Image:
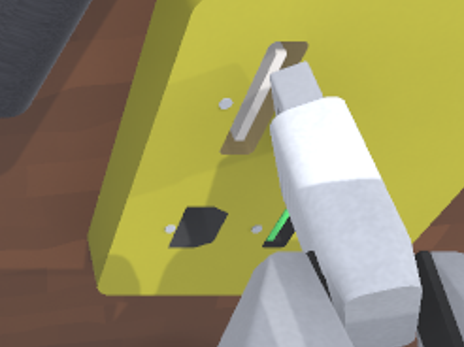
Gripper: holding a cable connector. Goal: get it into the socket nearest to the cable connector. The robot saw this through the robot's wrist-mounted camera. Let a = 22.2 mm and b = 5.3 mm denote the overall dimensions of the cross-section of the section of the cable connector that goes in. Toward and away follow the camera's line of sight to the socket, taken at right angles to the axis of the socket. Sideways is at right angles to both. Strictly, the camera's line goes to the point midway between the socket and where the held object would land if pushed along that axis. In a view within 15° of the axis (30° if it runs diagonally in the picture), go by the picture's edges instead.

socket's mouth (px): (260, 102)
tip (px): (293, 112)
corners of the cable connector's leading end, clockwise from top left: (268, 72), (307, 59), (316, 146), (282, 156)
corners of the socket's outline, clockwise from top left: (271, 41), (311, 41), (252, 154), (218, 154)
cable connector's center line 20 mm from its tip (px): (335, 212)
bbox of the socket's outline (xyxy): [218, 41, 311, 154]
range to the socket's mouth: 12.3 cm
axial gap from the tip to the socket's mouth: 2.7 mm
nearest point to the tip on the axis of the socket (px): (266, 113)
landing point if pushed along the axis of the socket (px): (288, 101)

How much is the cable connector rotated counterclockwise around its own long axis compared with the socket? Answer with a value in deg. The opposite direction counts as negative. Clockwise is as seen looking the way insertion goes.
29.7

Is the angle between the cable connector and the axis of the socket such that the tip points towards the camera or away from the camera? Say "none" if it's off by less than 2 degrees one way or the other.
towards

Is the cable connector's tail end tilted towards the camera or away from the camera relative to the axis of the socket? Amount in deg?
away, 5.0 degrees

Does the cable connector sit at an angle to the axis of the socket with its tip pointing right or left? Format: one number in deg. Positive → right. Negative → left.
3.7

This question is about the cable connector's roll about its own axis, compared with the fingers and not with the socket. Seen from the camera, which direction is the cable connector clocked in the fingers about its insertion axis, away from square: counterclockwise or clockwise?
counterclockwise

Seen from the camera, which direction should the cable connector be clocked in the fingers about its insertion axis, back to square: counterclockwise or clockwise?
clockwise

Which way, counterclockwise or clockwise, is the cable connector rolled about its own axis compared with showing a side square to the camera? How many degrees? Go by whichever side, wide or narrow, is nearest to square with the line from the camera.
clockwise, 7.9 degrees
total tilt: 6.2 degrees
